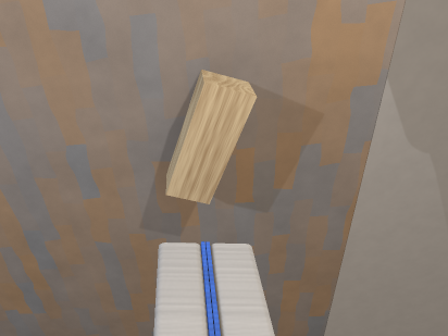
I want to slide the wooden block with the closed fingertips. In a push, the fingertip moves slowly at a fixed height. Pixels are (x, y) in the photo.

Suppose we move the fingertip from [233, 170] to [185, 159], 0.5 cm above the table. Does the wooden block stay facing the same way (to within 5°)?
No

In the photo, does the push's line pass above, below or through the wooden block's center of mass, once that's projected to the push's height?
Below it

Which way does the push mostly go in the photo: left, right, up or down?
left
